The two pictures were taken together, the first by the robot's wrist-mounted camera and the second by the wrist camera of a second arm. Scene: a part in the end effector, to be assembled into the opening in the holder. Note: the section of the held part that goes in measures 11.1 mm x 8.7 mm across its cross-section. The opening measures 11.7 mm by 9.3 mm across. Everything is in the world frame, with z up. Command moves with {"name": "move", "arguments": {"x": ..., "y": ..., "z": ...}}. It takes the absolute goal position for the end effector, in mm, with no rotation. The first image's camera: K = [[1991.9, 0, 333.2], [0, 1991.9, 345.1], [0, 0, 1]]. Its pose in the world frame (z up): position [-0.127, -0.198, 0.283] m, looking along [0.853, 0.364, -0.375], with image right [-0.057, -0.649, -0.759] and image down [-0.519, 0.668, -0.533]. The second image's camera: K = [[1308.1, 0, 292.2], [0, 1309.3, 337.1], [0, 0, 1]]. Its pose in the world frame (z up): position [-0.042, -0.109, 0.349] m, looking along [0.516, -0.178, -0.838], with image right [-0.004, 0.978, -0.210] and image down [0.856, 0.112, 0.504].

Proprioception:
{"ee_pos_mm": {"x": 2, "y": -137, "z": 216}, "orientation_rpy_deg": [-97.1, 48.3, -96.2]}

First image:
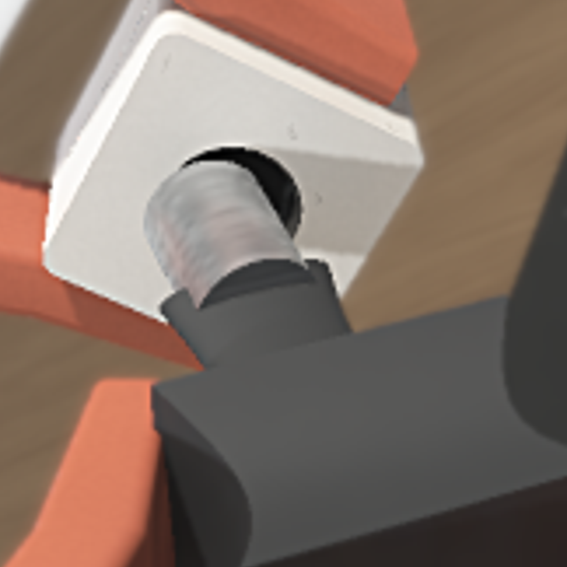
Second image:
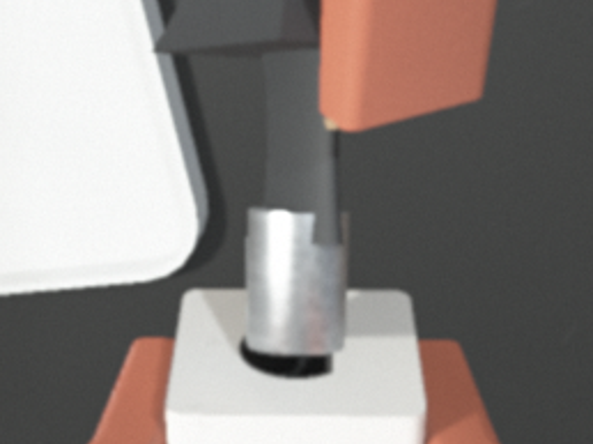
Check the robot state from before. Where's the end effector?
{"x": 2, "y": -137, "z": 216}
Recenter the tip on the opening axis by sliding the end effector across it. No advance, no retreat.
{"name": "move", "arguments": {"x": 2, "y": -138, "z": 213}}
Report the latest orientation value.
[-97.1, 48.3, -96.2]
